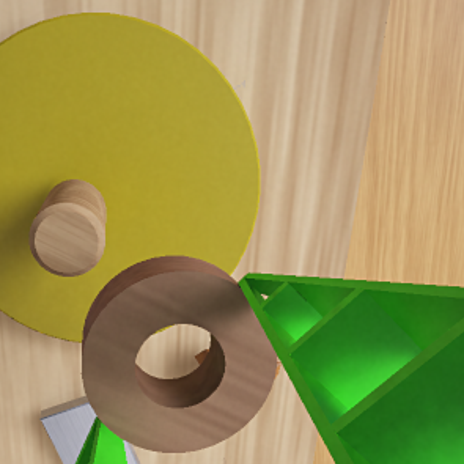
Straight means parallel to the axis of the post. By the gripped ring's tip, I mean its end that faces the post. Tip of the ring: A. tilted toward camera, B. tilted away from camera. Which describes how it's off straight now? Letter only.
B
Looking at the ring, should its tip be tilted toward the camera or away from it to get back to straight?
toward
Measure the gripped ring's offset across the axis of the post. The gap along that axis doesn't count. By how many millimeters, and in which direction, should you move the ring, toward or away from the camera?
26.9 mm toward the camera
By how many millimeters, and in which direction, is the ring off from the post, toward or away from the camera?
26.9 mm away from the camera
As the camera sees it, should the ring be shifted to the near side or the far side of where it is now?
the near side
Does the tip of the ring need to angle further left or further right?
Further right
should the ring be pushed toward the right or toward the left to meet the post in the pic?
toward the left
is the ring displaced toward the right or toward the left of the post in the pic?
toward the right
